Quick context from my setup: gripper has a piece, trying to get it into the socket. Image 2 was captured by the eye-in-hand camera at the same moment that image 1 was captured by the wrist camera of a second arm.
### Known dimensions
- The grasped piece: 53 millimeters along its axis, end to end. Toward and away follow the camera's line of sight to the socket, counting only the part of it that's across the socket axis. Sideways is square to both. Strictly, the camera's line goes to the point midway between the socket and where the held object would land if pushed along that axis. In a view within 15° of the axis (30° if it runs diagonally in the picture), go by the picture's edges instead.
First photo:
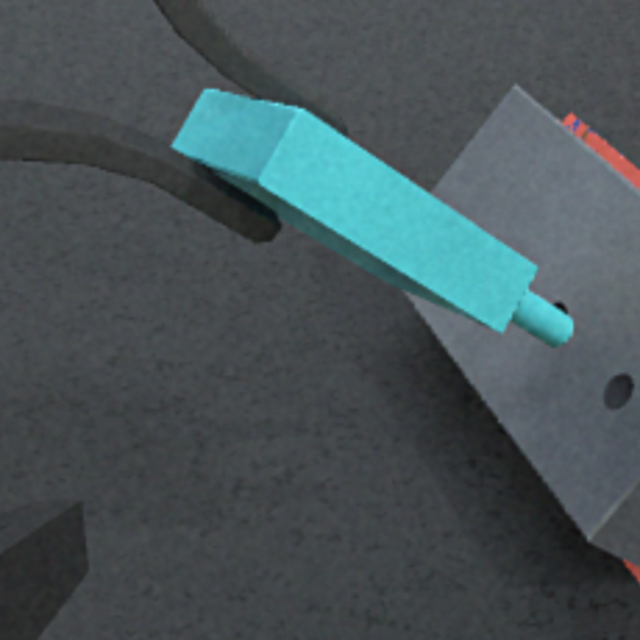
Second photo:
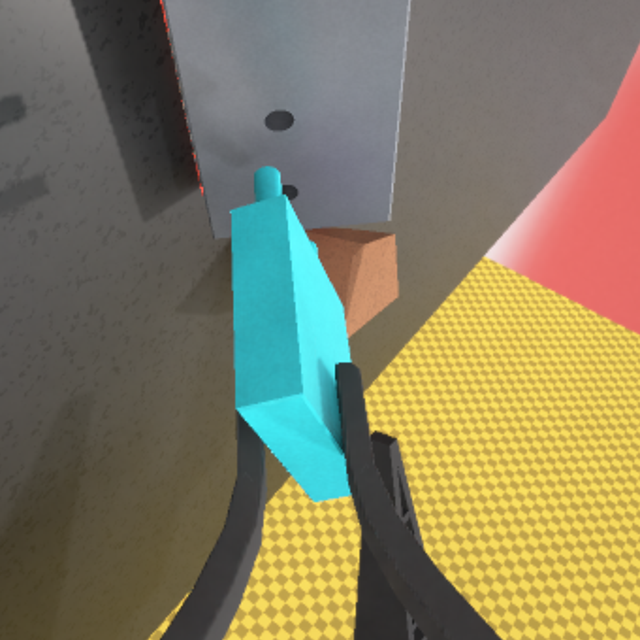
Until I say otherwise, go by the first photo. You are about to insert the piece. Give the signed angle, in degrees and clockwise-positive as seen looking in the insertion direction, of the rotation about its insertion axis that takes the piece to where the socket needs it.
+16.1°
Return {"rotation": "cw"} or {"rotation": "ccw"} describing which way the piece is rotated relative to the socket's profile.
{"rotation": "ccw"}
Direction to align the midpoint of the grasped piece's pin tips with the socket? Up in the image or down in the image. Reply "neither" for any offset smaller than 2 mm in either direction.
neither
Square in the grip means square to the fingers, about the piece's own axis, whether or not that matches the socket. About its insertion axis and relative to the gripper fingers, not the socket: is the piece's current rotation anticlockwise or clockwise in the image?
anticlockwise
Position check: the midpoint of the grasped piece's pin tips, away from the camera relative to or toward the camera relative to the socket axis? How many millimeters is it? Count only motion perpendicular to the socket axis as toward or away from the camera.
0 mm
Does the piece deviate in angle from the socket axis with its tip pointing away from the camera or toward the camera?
Toward
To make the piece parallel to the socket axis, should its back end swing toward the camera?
Yes
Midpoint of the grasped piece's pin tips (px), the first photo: [522, 317]
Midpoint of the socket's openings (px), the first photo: [584, 353]
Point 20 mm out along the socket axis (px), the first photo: [499, 299]
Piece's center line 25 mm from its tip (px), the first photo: [396, 237]
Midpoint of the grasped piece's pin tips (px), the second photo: [286, 211]
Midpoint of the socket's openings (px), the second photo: [282, 159]
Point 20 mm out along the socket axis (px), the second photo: [291, 232]
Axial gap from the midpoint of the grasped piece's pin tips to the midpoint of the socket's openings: 15 mm
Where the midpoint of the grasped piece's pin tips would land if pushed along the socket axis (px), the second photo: [280, 159]
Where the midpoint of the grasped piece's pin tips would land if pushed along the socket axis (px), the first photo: [582, 355]
